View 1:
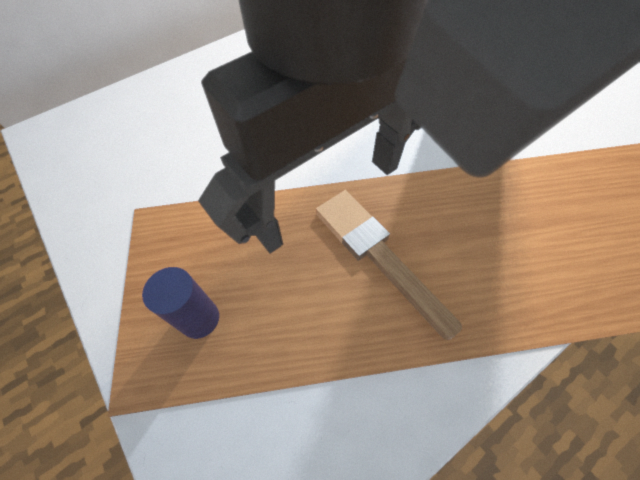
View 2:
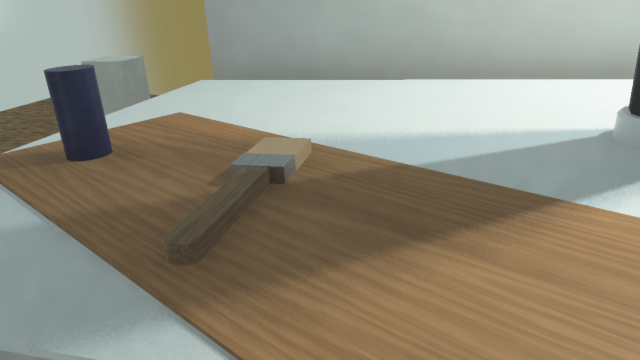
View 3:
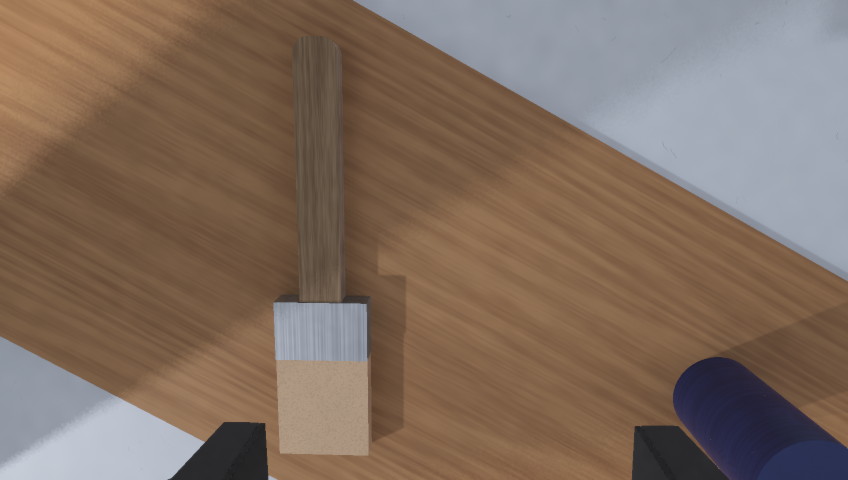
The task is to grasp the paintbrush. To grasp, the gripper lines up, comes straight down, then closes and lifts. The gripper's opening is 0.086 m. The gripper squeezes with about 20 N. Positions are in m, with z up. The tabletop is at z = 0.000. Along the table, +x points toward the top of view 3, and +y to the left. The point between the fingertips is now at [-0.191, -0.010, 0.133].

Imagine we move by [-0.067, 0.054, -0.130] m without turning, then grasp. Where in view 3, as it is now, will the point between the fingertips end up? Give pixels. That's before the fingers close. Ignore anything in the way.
[329, 441]

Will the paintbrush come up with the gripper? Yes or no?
Yes

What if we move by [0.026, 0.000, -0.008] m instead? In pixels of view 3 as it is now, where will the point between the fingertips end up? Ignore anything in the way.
[448, 339]

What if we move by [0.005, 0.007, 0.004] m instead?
[417, 445]
